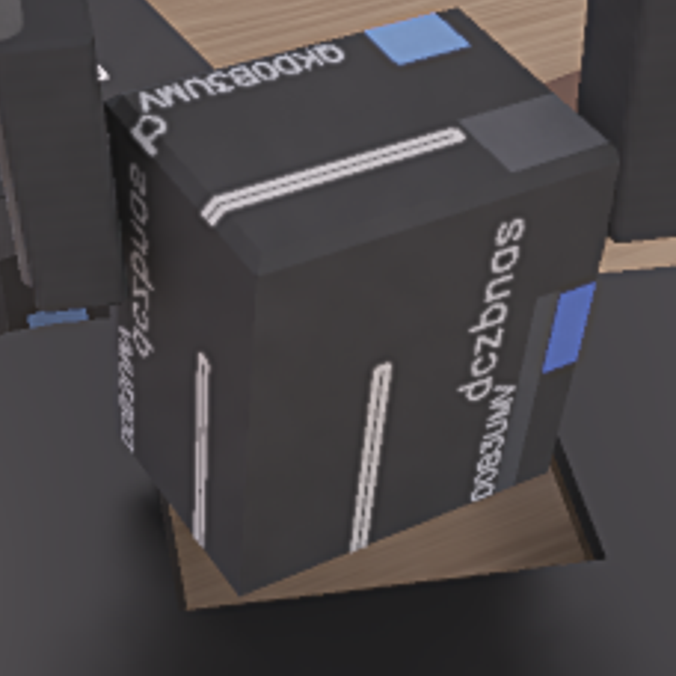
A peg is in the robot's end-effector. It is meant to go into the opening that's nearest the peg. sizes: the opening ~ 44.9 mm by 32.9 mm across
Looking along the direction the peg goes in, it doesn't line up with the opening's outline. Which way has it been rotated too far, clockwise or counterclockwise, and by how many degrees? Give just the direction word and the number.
counterclockwise 21
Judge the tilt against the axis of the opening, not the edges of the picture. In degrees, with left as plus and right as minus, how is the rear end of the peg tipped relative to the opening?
-3°
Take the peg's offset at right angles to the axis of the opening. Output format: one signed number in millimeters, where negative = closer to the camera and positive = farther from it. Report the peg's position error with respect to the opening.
-1.0
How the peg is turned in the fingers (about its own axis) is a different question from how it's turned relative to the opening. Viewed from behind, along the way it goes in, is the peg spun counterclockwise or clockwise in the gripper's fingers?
counterclockwise
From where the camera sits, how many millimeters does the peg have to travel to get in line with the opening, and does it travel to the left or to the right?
3.9 mm, to the right
